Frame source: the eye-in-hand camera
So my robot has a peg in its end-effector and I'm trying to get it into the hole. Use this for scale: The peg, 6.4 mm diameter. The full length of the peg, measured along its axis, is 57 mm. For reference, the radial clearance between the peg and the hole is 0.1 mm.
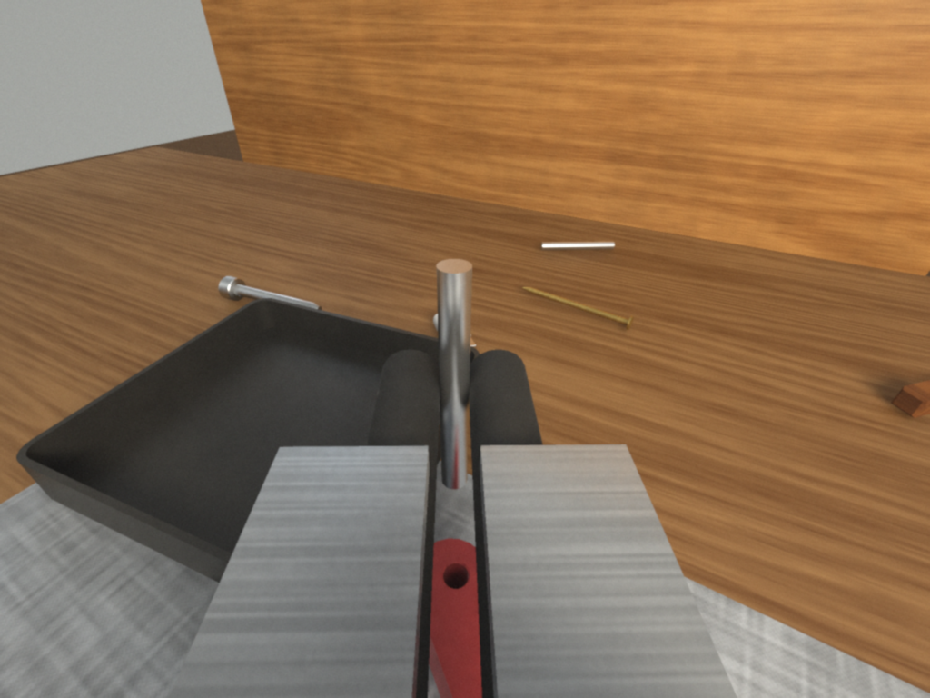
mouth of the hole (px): (455, 575)
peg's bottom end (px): (454, 478)
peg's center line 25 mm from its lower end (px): (454, 403)
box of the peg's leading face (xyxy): [441, 468, 467, 489]
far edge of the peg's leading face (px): (454, 468)
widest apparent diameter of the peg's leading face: 25 px
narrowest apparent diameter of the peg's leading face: 20 px
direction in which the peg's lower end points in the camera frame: [-0.01, 0.83, 0.56]
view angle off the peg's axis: 39°
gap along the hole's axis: 23.7 mm
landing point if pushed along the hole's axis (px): (454, 532)
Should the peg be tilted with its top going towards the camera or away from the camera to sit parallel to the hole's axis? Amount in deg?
2° towards
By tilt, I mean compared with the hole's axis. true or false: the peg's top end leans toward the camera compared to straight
false
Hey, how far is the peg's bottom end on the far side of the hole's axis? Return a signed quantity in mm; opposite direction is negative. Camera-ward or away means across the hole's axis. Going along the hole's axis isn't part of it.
12.1
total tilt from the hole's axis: 2°
